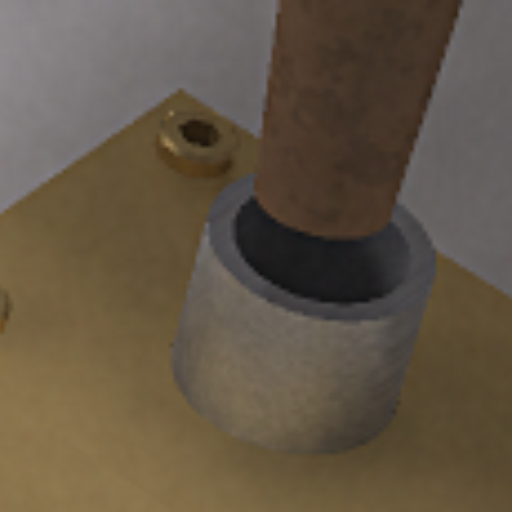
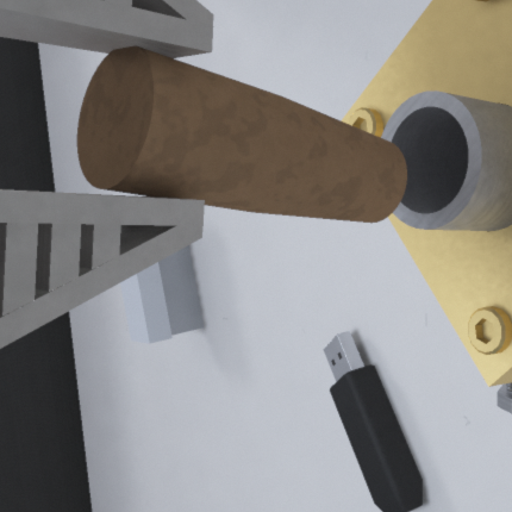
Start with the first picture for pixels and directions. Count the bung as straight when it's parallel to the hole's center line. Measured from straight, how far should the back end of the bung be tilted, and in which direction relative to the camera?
6°, toward the camera

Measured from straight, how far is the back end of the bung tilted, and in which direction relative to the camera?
6°, away from the camera

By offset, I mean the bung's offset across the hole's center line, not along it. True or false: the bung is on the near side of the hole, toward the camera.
True

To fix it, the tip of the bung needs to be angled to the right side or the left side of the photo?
It needs to be angled to the left side.

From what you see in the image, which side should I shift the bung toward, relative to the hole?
The right

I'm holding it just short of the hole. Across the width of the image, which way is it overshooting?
To the left.

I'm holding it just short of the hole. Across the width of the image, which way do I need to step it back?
To the right.
